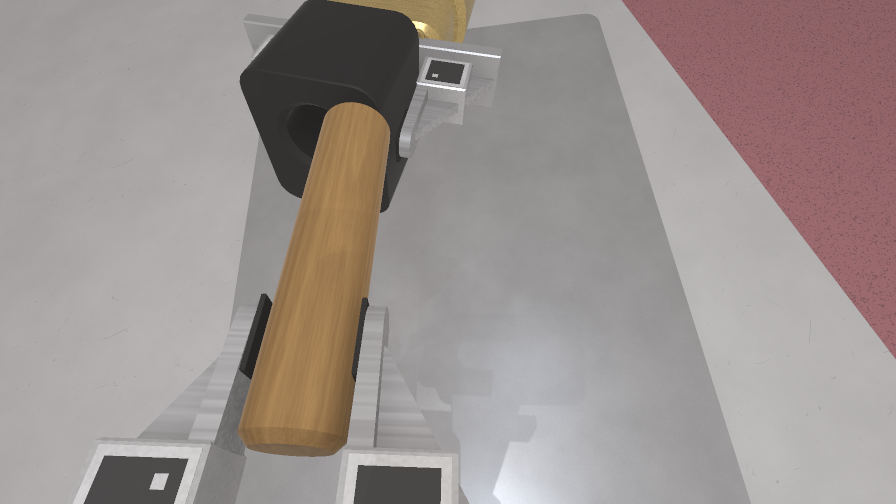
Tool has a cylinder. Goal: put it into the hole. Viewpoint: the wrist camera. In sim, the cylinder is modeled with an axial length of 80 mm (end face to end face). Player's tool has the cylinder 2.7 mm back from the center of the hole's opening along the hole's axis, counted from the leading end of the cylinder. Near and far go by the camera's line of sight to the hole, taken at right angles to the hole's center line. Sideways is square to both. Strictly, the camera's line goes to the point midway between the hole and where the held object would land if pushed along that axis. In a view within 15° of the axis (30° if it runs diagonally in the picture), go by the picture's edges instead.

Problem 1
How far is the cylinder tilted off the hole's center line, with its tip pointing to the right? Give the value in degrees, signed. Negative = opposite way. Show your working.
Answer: Tip at x=358, y=126
50 mm back along its center line: x=324, y=288
If it were straight, that would be at x=275, y=280
The difference has a component of 45.4 px to the right
At about 5.09 px/mm, that's 45.4 / 5.09 = 8.9 mm
Its rear end leans asin(8.9 / 50) = 10° that way, so its tip points to the left
Answer: -10
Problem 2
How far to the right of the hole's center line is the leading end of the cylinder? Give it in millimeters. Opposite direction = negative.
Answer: +6.9
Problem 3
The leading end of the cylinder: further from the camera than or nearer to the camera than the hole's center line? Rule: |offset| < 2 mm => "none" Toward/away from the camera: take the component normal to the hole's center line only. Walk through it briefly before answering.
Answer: Tip at x=358, y=126, hole at x=319, y=141
Gap along the axis ≈ 2.7 mm
Pushed straight in, it lands at x=361, y=120
Its miss has a component of 40.4 px nearer to the camera
Scale that way ≈ 2.46 px/mm
Offset = 40.4 / 2.46 = 16.4 mm
Answer: nearer
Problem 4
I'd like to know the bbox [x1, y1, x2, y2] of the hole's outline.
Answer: [283, 108, 354, 169]
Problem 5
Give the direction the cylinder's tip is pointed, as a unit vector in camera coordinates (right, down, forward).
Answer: [0.03, -0.84, 0.54]
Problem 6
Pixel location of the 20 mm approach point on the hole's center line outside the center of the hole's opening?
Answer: x=291, y=188
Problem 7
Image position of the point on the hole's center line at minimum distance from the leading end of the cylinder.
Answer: x=315, y=147
